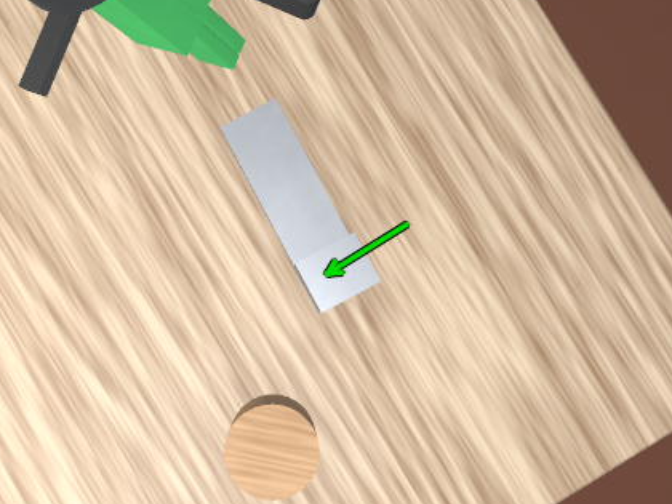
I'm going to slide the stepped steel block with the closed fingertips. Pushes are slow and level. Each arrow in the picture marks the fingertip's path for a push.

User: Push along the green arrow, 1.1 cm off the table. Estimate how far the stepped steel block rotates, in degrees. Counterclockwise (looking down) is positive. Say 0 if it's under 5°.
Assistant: -41

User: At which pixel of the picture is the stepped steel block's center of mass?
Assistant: (310, 228)
